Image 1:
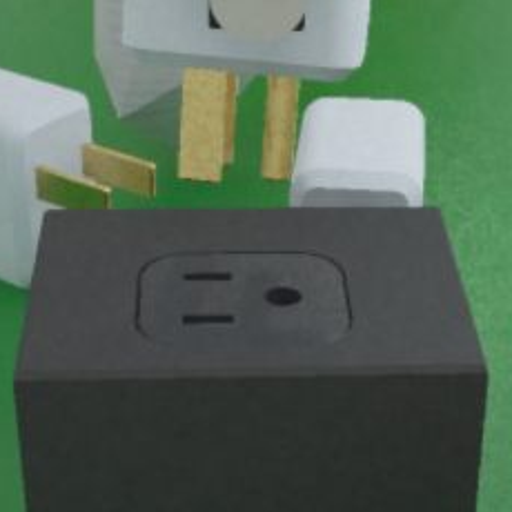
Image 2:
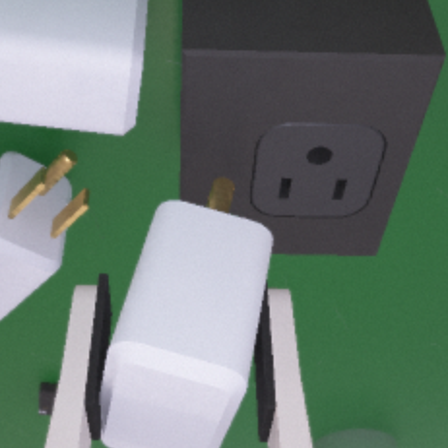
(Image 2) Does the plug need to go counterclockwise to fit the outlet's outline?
Yes
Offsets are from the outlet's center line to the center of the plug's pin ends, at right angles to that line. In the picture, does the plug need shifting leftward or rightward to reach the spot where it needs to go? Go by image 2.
It needs shifting rightward.
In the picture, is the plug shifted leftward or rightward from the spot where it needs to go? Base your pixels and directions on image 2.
It's shifted leftward.
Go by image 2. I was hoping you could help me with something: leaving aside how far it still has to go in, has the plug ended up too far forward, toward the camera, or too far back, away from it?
forward
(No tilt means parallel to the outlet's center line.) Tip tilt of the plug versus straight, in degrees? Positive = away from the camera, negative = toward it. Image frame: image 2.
+6°
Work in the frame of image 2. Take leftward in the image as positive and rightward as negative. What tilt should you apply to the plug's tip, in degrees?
11°
